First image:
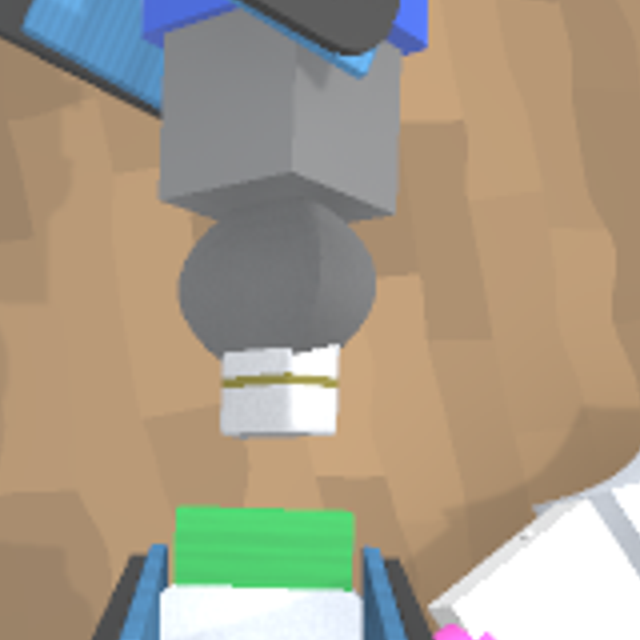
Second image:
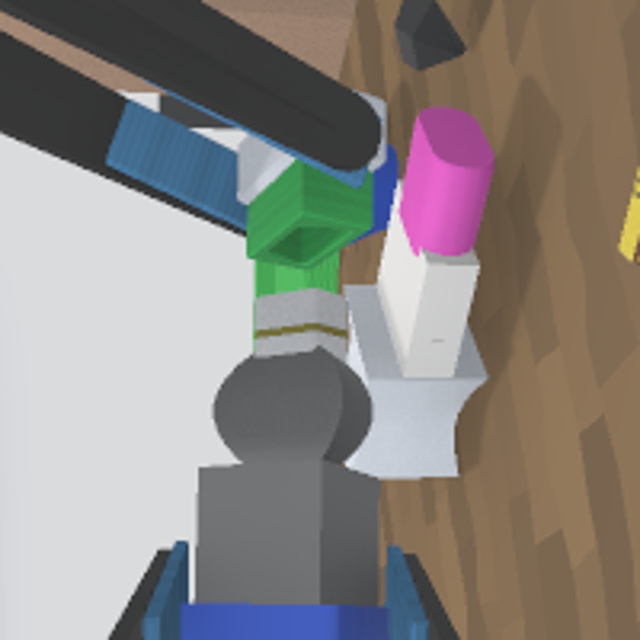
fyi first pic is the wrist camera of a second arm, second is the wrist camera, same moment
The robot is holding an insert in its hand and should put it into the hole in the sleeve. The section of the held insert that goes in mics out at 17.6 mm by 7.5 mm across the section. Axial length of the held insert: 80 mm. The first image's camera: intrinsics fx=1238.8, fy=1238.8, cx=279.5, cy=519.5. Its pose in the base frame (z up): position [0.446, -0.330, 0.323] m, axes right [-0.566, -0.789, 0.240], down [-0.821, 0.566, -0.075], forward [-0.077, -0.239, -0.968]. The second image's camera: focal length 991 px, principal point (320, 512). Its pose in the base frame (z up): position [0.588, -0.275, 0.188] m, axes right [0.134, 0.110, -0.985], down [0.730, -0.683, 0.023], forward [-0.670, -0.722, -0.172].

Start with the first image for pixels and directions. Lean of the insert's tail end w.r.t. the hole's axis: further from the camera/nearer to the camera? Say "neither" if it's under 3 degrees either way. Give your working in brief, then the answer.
Tip at (270, 434)
50 mm back along its center line: (283, 69)
If it were straight, that would be at (282, 68)
The difference has a component of 0.7 px further from the camera
At about 2.82 px/mm, that's 0.7 / 2.82 = 0.2 mm
Its tail end leans asin(0.2 / 50) = 0° that way
Answer: neither

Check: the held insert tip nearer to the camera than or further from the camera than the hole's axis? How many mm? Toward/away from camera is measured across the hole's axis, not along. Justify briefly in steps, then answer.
The first image: tip at (270, 434), hole at (268, 509)
The second image: tip at (295, 298), hole at (306, 245)
Let g be the gap along the axis, d the offset away from the first image's camera, and s the offset to the right in the first image
s ≈ -0.1 mm
In the first image it looks 10.1 mm out along the axis: 1.0 g - 0.03 d = 10.1
In the second image it looks -1.7 mm across the axis (right is positive): 0.93 d - 0.37 s = -1.7
Solving: g = 10.0 mm, d = -1.9 mm
Answer: nearer, 1.9 mm

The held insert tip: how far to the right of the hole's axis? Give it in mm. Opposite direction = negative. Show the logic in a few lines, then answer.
Tip at (270, 434), hole at (268, 509)
Gap along the axis ≈ 10.1 mm
Pushed straight in, it lands at (267, 509)
Its miss has a component of 0.6 px to the left
Scale that way ≈ 7.35 px/mm
Offset = 0.6 / 7.35 = 0.1 mm
Answer: -0.1

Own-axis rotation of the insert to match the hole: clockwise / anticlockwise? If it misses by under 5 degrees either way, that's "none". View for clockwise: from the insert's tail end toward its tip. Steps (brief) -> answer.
Across its tip, its midline runs from (225, 436) to (317, 432)
Matched to the hole, that would run from (210, 433) to (330, 436)
So it's rolled about 36° clockwise
Answer: anticlockwise
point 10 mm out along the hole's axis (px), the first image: (270, 436)
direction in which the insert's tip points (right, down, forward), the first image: [-0.04, 1.00, -0.03]
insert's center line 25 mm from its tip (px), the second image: (292, 438)
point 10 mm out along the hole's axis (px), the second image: (305, 299)
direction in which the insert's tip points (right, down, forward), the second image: [0.02, -0.99, 0.11]
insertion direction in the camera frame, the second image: [0.02, -0.99, 0.11]
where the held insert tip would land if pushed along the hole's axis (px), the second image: (296, 243)
